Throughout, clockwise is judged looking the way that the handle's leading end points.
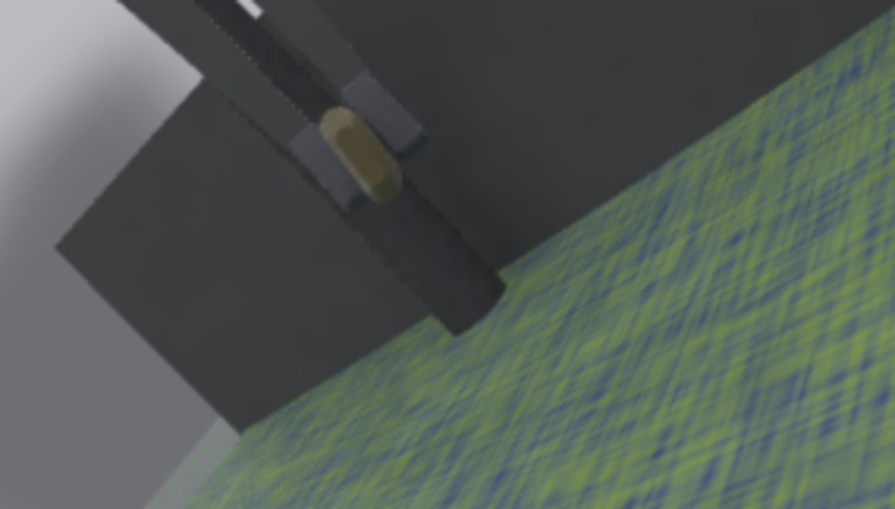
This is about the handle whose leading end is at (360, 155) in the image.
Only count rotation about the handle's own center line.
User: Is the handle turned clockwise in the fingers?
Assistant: no
